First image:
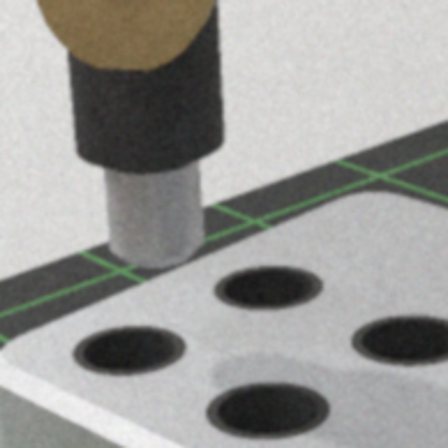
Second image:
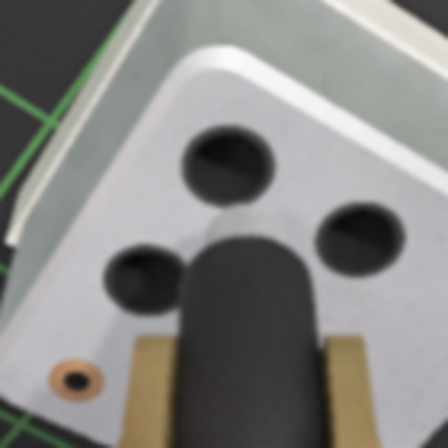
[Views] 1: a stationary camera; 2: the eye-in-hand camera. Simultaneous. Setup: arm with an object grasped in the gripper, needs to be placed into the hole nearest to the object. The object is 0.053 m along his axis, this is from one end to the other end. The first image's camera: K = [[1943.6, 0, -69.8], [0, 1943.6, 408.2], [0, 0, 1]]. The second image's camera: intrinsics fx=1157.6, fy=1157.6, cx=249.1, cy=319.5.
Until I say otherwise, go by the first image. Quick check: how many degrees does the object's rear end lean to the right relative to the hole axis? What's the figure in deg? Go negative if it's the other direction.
0
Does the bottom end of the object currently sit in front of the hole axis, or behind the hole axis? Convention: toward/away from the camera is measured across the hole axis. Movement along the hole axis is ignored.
Behind
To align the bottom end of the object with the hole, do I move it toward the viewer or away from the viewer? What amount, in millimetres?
Toward, 1.1 mm
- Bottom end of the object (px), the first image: (157, 254)
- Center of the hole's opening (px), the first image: (129, 350)
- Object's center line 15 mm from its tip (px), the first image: (149, 135)
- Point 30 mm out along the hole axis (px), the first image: (111, 115)
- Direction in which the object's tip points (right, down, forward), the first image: [0.12, 0.88, 0.46]
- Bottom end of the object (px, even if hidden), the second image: (245, 232)
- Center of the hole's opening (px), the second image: (228, 167)
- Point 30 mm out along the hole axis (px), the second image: (228, 286)
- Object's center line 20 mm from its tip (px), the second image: (247, 319)
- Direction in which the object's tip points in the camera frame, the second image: [-0.02, -0.60, 0.80]
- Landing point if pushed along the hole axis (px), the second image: (244, 189)
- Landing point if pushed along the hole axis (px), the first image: (163, 343)
